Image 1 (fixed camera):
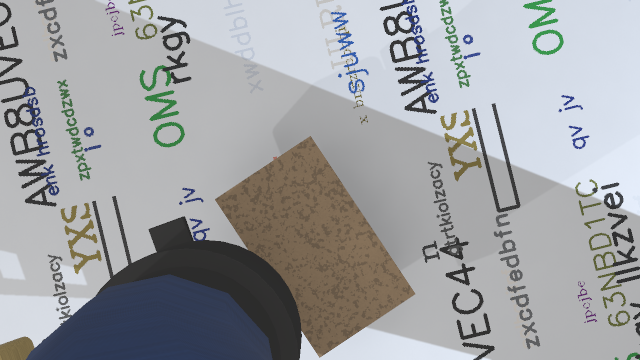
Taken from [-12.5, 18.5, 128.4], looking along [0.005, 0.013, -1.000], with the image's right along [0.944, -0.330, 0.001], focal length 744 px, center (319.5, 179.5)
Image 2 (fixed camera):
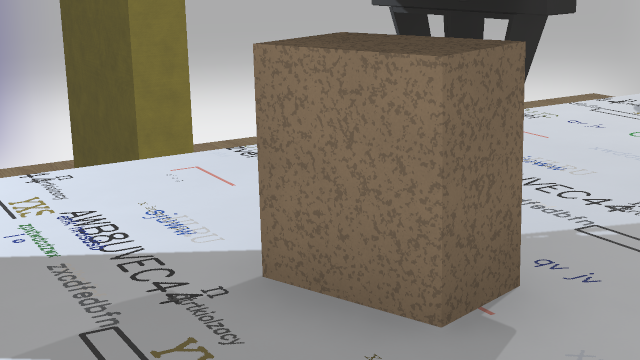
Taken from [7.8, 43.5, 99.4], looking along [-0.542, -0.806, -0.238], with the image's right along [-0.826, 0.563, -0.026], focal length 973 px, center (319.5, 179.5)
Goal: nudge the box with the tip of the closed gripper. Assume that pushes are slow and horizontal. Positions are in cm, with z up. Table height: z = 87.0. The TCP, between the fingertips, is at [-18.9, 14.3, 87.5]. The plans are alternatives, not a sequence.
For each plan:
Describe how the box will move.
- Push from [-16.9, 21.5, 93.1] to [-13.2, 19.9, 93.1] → It slides, and turns clockwise by about 15° (seen from above).
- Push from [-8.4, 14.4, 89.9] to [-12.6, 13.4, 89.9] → It slides, and turns clockwise by about 25° (seen from above).
